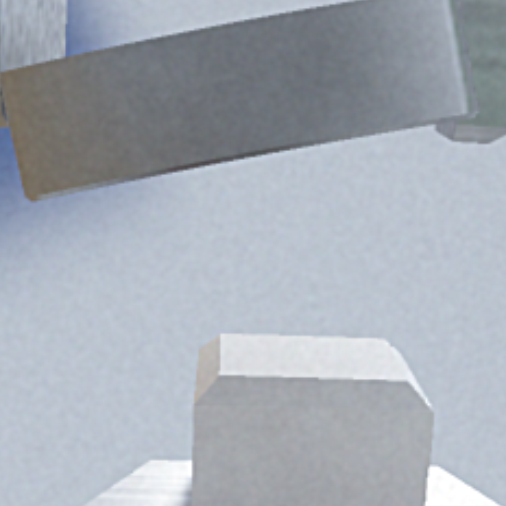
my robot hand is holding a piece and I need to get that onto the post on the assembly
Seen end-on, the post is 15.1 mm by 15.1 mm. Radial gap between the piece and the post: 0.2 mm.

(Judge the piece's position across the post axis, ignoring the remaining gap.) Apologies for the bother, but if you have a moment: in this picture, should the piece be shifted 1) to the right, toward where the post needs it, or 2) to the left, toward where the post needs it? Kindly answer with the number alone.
1

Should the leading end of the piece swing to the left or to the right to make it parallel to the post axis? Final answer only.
left

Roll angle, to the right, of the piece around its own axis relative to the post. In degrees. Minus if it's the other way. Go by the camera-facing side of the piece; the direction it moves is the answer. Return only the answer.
0

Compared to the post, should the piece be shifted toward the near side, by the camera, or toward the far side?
Toward the far side, 5.3 mm.

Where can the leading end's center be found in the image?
(248, 144)

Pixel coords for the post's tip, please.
(308, 355)

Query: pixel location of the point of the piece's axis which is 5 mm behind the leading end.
(232, 64)

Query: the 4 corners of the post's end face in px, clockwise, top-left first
(220, 333), (384, 338), (408, 380), (219, 374)

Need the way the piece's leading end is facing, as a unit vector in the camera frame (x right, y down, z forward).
[0.19, 0.93, 0.30]

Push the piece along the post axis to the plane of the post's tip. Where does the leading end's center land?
(240, 372)

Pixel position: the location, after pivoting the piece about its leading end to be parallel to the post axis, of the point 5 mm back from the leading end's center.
(250, 63)
